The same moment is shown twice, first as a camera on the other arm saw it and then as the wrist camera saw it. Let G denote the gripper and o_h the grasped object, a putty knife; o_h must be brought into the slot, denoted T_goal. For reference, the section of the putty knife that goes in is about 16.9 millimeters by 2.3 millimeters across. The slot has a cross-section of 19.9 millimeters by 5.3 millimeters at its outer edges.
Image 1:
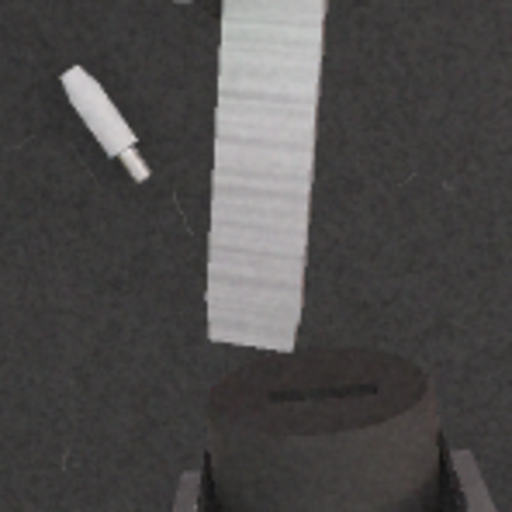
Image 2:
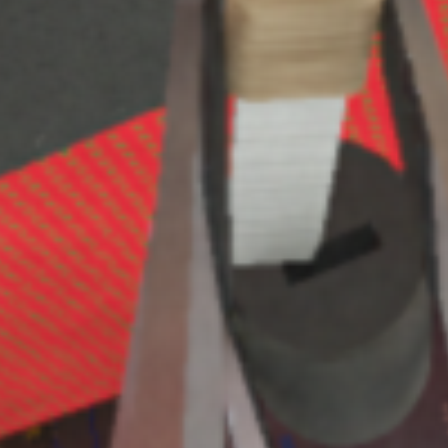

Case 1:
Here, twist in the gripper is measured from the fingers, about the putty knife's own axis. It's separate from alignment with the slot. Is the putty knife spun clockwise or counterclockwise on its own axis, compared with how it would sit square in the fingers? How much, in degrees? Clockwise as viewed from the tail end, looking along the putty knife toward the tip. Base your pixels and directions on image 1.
3° counterclockwise

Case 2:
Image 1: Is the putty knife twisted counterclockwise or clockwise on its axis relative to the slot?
clockwise

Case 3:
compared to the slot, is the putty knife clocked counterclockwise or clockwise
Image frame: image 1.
clockwise

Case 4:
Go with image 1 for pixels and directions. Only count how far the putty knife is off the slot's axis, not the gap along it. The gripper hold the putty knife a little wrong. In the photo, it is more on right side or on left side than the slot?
Left side

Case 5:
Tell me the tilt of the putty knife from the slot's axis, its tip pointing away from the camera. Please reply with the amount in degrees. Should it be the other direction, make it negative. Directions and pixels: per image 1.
0

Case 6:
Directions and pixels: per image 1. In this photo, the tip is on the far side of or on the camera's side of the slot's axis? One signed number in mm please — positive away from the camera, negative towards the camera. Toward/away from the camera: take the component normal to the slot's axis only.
-0.1
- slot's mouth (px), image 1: [321, 392]
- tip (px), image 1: [251, 344]
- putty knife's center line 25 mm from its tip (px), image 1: [260, 207]
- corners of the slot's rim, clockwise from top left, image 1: [267, 391], [374, 382], [377, 394], [267, 403]
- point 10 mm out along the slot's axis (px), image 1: [317, 341]
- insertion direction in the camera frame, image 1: [0.09, 0.97, 0.22]
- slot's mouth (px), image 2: [331, 253]
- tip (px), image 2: [270, 258]
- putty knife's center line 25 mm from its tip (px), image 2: [278, 190]
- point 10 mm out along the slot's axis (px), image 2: [328, 232]
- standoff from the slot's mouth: 10.5 mm
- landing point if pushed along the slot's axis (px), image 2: [275, 280]
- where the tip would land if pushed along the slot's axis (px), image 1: [256, 399]

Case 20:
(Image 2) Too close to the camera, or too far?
Too close.
